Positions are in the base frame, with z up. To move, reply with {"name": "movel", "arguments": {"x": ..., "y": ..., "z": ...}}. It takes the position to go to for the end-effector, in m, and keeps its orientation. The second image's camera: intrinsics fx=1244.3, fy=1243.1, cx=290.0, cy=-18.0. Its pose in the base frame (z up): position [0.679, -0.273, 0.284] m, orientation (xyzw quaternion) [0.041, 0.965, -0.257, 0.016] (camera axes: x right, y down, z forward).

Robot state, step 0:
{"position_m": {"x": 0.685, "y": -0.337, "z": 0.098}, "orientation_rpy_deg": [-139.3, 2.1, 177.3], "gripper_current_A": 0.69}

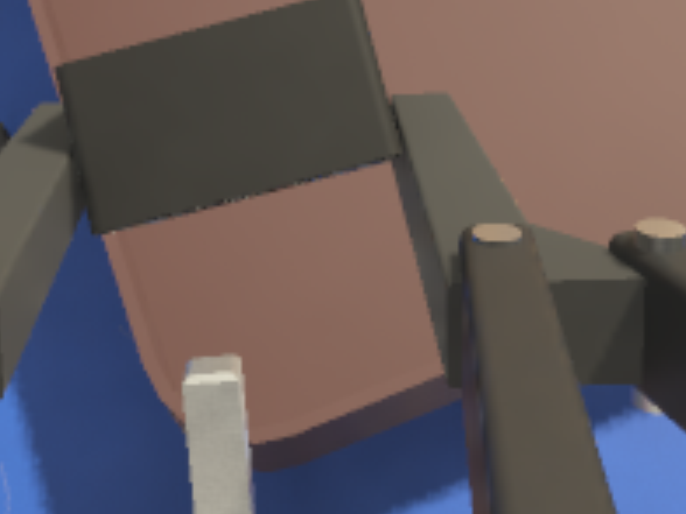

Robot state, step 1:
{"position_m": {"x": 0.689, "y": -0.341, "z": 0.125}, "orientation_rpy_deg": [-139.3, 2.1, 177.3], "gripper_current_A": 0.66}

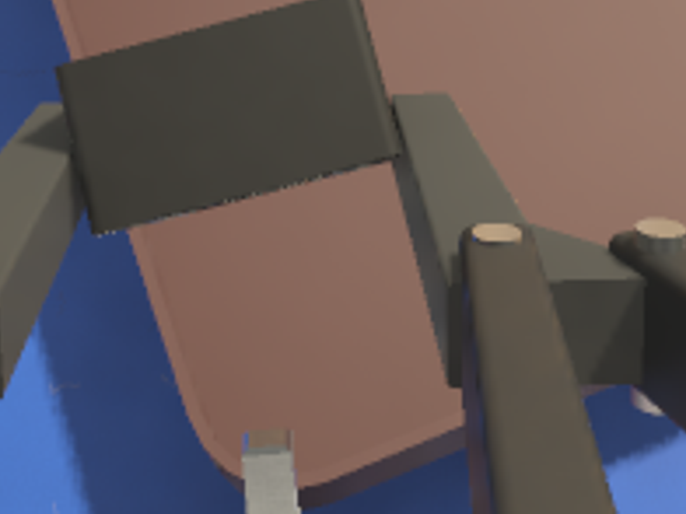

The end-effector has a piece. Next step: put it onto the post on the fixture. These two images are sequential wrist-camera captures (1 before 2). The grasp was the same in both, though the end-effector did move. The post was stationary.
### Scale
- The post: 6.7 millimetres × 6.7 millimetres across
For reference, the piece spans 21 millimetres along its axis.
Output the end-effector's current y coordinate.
-0.341
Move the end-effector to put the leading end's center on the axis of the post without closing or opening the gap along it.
{"name": "movel", "arguments": {"x": 0.691, "y": -0.343, "z": 0.122}}
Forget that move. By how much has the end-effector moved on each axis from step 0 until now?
{"x": 0.004, "y": -0.004, "z": 0.027}
